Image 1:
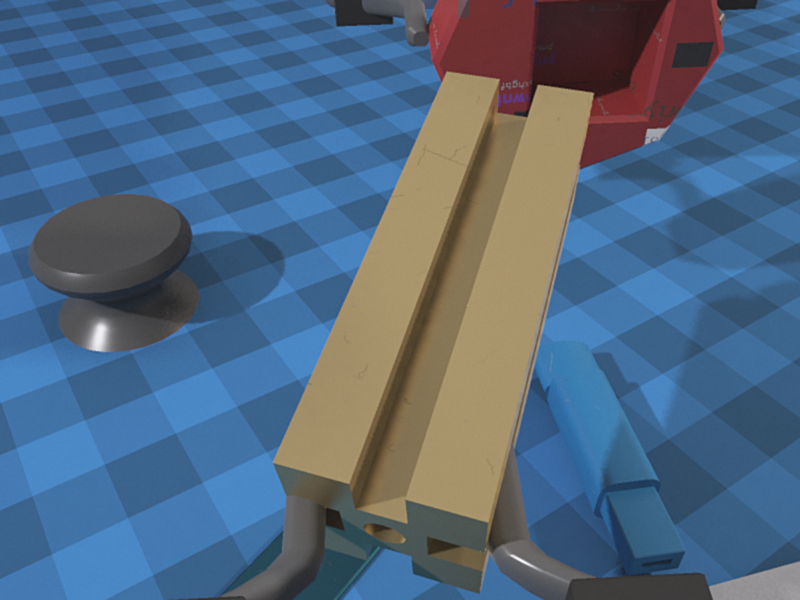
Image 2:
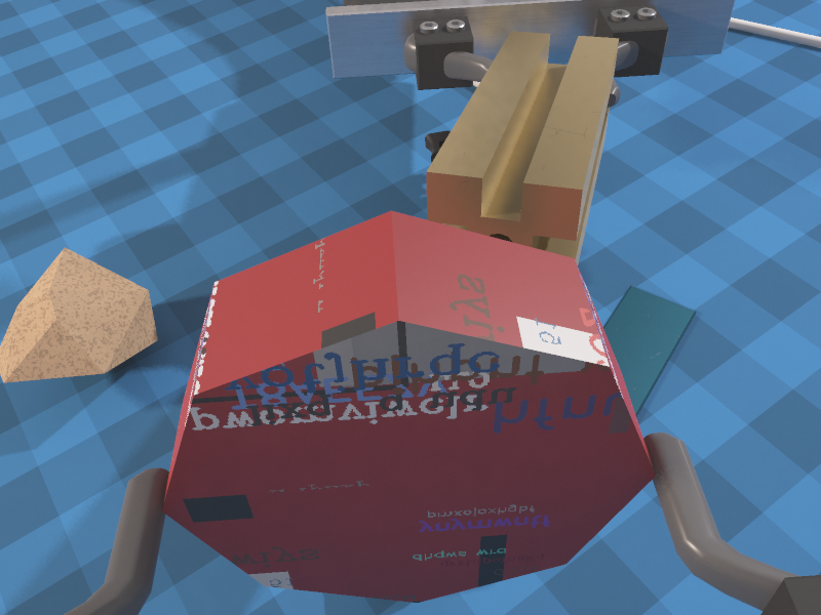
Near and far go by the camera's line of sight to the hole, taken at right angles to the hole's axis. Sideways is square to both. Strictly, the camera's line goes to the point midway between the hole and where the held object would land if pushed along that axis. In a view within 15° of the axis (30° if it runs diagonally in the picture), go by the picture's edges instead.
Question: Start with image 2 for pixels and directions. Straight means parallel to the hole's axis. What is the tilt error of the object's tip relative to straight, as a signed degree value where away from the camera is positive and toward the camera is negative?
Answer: -10°
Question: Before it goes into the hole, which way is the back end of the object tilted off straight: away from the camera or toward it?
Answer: The back end is tilted 10° away from the camera.
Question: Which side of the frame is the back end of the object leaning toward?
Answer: Right
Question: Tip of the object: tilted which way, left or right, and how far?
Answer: 19° to the left
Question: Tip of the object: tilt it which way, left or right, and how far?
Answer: 19° to the right
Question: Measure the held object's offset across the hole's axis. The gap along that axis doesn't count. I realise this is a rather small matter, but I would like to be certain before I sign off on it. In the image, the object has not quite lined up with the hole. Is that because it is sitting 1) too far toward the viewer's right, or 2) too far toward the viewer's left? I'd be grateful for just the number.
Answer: 1
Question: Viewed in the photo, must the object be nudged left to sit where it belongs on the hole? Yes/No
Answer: Yes
